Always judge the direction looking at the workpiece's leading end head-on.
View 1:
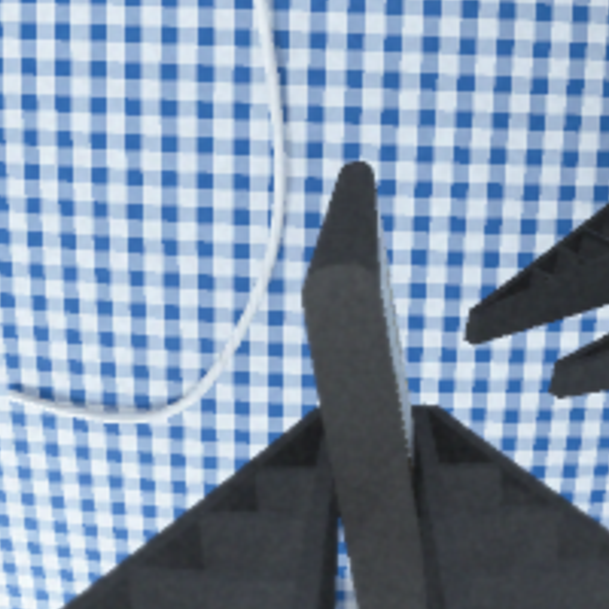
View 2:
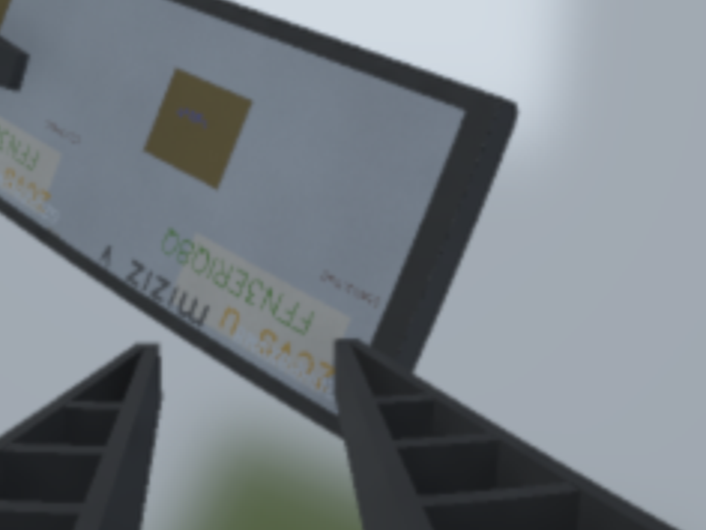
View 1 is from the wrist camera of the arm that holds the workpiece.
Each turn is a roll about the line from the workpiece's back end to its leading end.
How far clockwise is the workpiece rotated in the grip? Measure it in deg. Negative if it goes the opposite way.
+8
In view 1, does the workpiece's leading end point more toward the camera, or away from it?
Away
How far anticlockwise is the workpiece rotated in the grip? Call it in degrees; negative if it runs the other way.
-8
